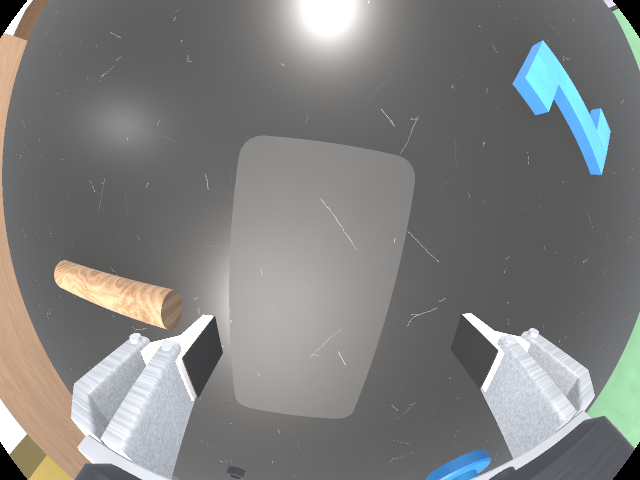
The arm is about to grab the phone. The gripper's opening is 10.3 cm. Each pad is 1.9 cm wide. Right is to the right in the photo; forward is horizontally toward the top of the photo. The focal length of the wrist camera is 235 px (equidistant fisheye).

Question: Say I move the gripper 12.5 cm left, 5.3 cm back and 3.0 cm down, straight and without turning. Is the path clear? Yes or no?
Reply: No
